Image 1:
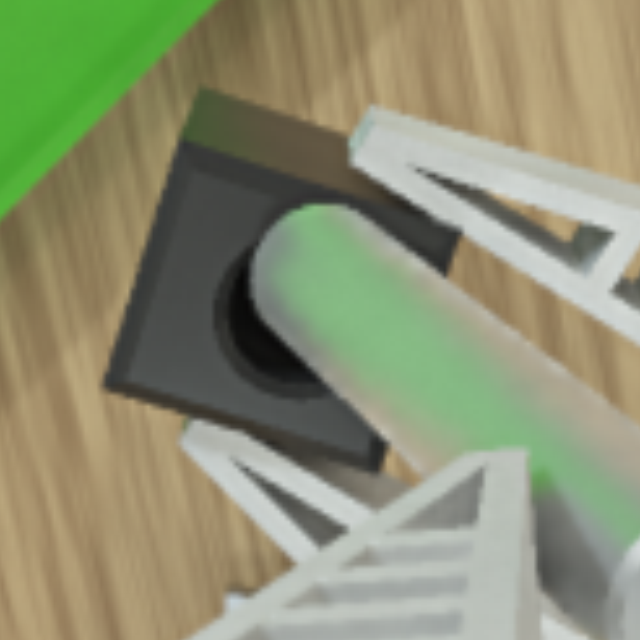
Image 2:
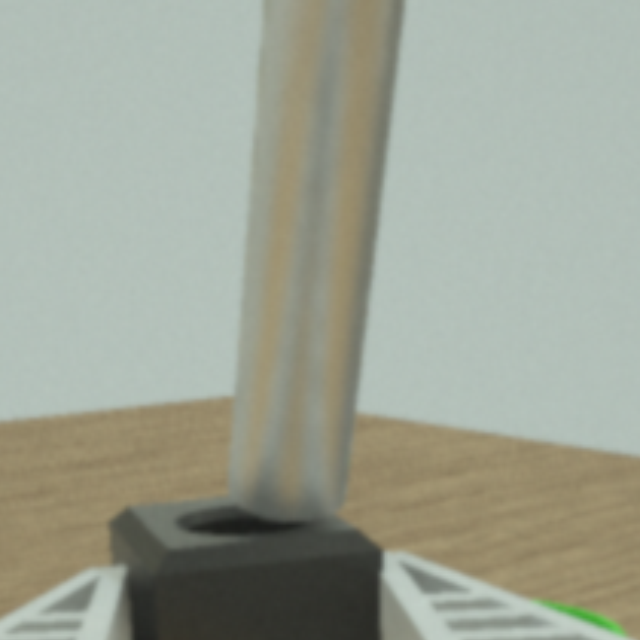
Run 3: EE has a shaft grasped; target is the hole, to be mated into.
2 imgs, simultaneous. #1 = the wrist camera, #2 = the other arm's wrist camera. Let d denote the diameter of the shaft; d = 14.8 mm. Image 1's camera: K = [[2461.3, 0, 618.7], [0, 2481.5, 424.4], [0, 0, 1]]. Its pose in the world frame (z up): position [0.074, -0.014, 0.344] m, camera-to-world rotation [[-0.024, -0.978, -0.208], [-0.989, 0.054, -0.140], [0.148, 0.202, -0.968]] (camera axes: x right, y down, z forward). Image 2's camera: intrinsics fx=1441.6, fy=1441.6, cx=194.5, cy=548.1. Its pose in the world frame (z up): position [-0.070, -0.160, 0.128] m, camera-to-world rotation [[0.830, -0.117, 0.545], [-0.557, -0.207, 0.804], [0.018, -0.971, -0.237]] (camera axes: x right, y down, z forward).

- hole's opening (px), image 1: (300, 316)
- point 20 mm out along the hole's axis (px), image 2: (236, 358)
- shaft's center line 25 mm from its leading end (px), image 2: (304, 309)
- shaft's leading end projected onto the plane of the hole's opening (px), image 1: (318, 268)
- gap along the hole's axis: 2.2 mm
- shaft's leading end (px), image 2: (286, 498)
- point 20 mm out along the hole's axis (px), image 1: (296, 363)
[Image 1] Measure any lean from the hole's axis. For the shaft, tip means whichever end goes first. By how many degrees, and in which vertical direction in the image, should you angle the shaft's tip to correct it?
4° down
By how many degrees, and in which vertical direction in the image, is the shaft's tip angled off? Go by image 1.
4° up
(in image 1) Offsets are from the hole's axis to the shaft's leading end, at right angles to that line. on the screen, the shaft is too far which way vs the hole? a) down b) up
b
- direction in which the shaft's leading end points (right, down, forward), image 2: [-0.05, 0.85, 0.52]
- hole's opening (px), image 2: (244, 519)
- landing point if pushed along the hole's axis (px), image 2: (286, 515)
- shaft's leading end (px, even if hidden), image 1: (318, 272)
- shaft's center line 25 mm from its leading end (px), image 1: (399, 342)
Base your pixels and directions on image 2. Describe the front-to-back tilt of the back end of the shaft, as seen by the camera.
Leaning toward the camera
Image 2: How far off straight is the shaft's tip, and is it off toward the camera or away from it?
17°, away from the camera
